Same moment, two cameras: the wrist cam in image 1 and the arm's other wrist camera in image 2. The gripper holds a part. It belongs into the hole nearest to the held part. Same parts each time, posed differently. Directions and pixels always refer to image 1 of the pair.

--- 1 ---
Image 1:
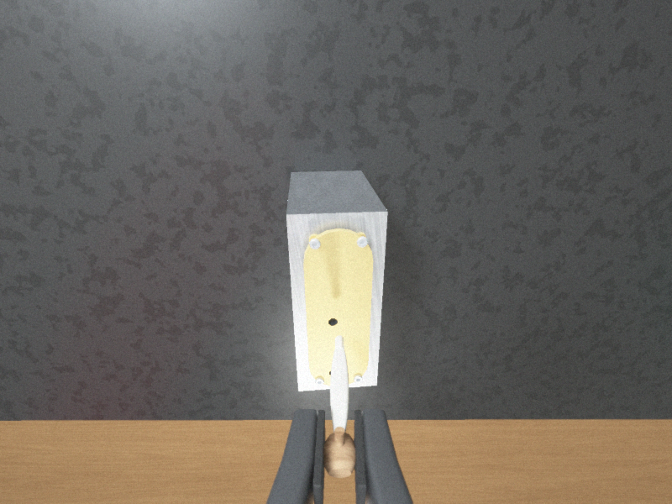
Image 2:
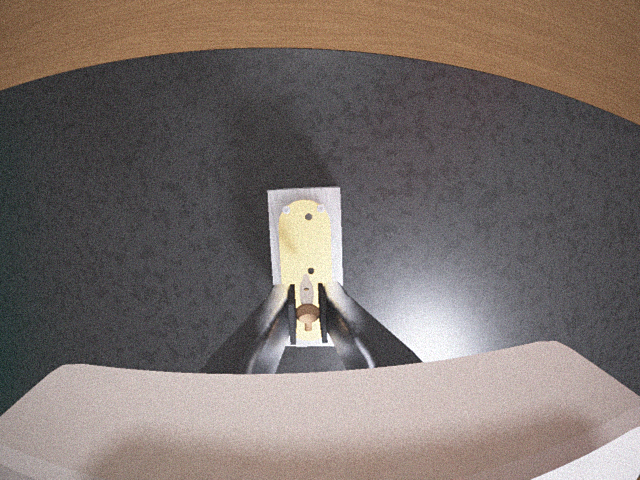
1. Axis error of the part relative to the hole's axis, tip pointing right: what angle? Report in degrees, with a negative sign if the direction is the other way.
5
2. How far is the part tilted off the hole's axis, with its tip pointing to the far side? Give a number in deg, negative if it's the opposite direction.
1
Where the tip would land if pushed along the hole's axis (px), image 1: (337, 321)

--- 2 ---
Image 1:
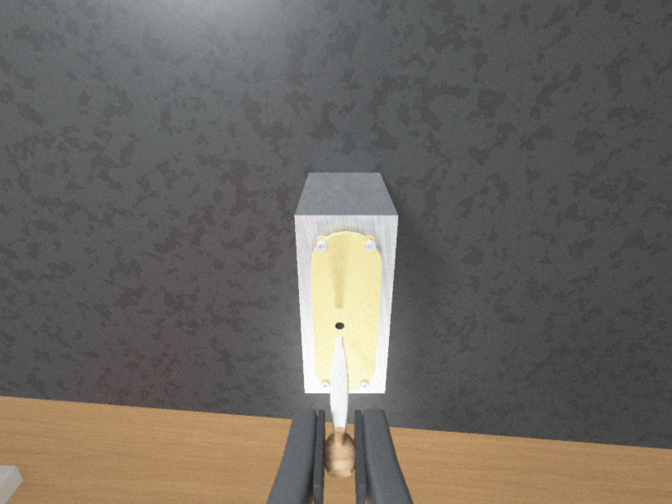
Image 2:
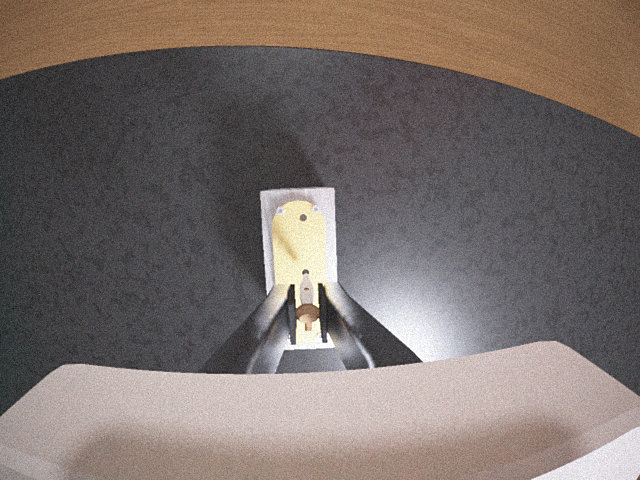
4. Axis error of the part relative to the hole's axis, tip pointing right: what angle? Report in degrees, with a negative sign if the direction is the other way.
0
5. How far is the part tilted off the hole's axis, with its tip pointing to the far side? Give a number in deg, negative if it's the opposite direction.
0
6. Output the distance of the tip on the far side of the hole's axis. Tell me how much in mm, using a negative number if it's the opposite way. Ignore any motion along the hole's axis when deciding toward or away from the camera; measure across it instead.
0.0
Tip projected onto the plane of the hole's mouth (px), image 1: (339, 325)

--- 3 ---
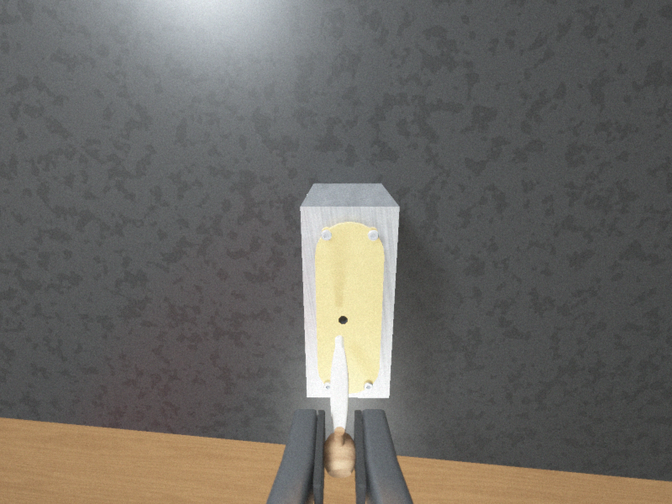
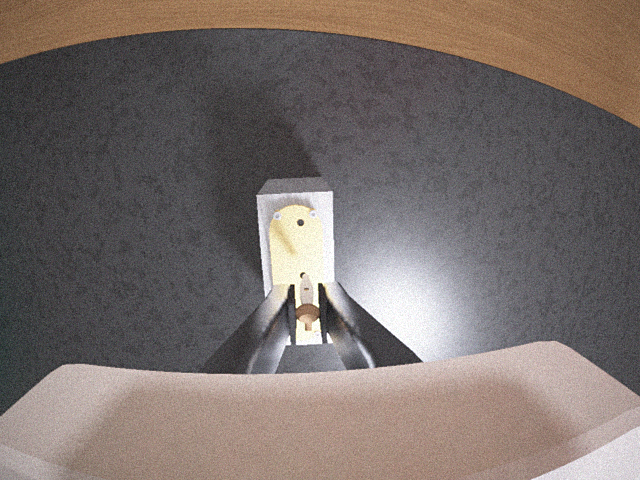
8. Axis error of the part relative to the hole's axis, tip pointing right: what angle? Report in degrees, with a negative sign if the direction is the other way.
0
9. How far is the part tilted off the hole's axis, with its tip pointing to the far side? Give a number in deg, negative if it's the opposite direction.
-7
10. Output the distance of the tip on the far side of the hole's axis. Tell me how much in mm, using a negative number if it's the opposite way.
3.7
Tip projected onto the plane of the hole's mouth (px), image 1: (339, 326)
